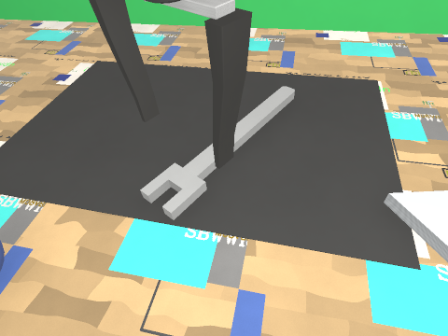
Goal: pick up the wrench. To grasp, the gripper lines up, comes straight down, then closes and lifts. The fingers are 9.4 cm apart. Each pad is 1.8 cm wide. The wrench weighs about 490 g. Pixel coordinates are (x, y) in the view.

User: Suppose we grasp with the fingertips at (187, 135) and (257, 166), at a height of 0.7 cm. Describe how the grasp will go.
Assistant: It's held firmly, and lifts cleanly.
